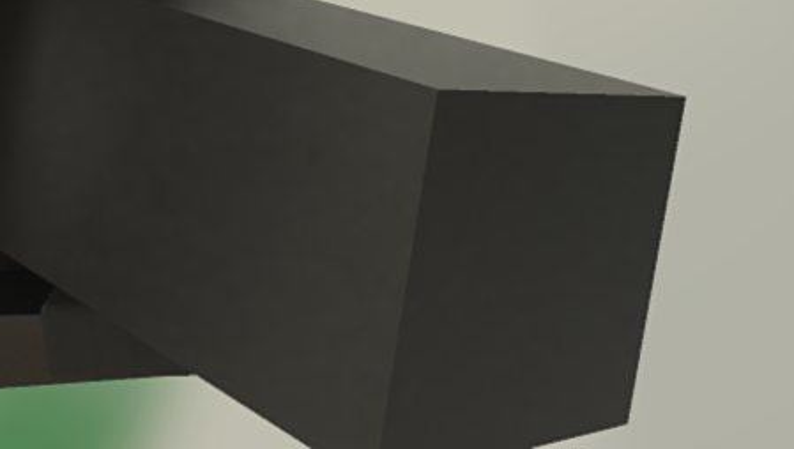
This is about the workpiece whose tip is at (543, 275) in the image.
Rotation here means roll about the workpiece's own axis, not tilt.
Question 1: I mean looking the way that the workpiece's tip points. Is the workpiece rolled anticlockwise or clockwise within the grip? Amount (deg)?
14.3 degrees anticlockwise

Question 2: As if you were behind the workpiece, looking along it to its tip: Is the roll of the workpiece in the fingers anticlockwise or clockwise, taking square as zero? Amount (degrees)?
14.3 degrees anticlockwise
